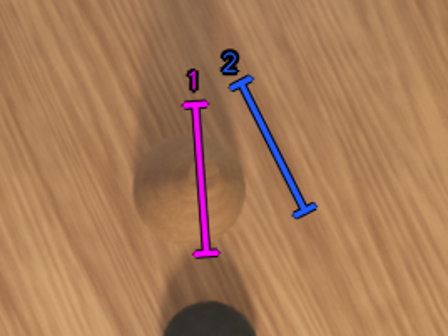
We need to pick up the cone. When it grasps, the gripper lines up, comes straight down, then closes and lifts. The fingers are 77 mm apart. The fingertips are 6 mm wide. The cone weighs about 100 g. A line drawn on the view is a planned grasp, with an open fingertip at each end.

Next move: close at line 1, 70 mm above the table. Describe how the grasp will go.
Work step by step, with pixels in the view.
Open fingertips: [195, 104] and [206, 253]
Way in: clear.
The fingers overlap it by 17 mm from their tips.
Width at the pads: 26 mm
Once gripped, the pads press on it about 20° from head-on.
Weight: about 100 g
Center of mass: [192, 186], 0 mm horizontally from the middle of where it's gripped
The pads can hold that.
Answer: It's held firmly, and lifts cleanly.
